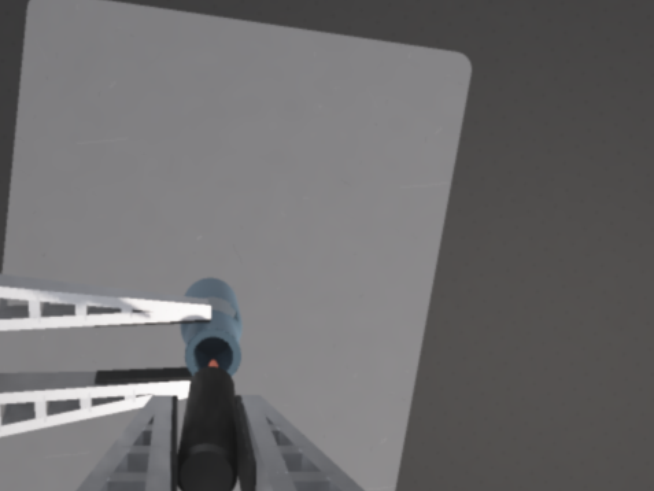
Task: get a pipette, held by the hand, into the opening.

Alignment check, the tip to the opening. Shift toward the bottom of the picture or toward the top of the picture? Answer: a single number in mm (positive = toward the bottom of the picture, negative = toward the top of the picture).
2.7
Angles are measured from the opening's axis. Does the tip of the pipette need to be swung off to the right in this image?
No.
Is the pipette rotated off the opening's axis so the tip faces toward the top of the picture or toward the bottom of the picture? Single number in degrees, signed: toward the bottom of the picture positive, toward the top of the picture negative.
1
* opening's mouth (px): (213, 356)
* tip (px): (213, 362)
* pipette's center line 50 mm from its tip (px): (210, 413)
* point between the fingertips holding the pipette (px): (206, 423)
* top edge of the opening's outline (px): (213, 336)
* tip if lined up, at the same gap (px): (213, 371)
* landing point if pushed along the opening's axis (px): (212, 348)
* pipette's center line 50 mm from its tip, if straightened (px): (216, 415)
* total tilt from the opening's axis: 2°
